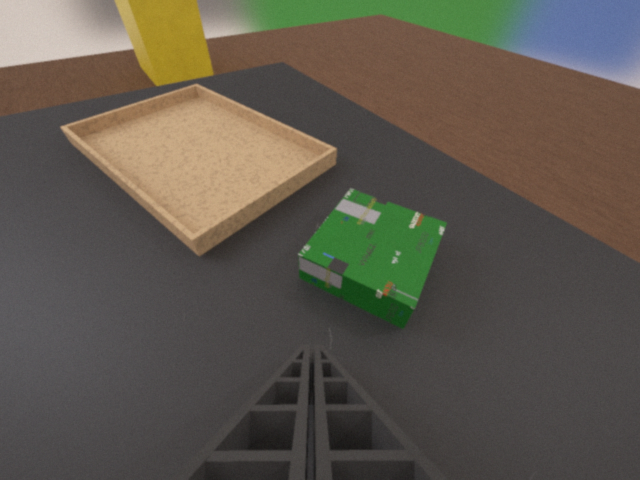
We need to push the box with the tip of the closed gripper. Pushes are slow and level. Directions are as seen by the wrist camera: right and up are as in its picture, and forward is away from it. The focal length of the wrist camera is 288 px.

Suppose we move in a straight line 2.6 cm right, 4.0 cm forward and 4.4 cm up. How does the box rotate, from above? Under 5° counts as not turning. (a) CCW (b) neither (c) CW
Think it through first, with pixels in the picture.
The push goes from [311, 362] to [355, 264].
In the picture, it goes mostly up.
The center of mass is at [373, 250]. Projected to the push's height, it's at [372, 254].
The push's line passes left of the center of mass.
Pushing up, left of the center of mass, turns it clockwise.
Answer: c

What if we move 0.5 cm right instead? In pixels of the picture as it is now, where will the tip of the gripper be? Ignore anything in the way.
[321, 362]
